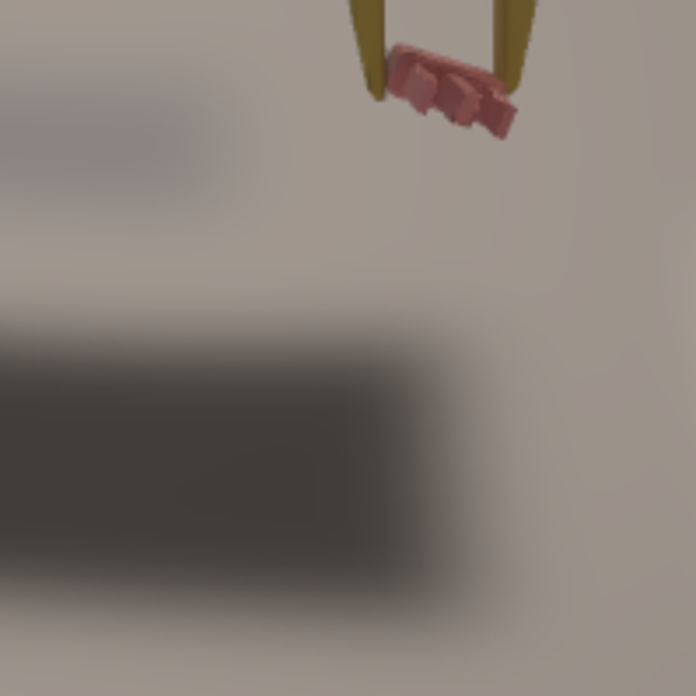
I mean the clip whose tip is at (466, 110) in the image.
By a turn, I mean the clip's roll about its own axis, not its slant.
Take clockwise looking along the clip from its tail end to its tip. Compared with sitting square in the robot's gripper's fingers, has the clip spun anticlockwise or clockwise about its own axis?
anticlockwise
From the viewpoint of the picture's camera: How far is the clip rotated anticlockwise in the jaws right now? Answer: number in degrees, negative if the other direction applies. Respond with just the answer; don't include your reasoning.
-21
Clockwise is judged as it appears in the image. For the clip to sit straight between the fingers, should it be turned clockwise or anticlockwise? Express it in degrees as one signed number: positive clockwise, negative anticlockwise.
-21
